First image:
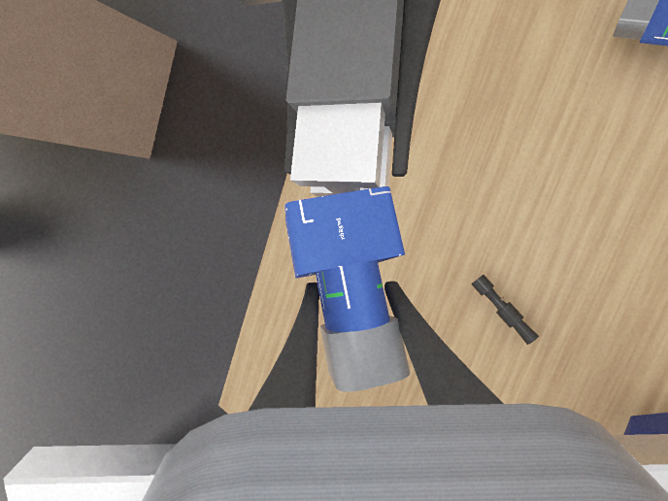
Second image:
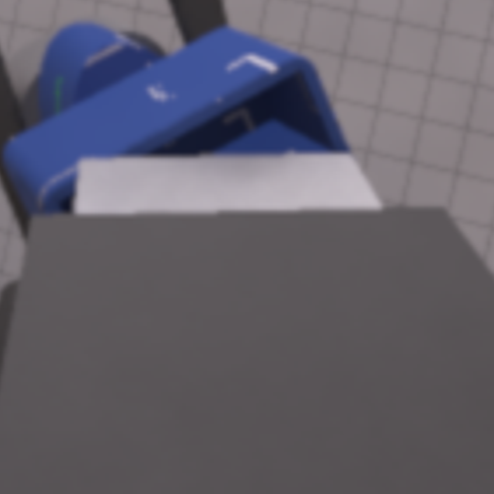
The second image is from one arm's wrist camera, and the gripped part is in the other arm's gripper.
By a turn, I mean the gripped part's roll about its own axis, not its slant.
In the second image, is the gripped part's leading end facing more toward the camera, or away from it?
Toward
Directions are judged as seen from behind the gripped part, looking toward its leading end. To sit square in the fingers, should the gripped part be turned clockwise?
No
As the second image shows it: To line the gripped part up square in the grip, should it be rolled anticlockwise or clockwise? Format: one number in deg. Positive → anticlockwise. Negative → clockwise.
-6
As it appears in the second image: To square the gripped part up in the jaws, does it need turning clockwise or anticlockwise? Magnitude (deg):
Clockwise, 6°
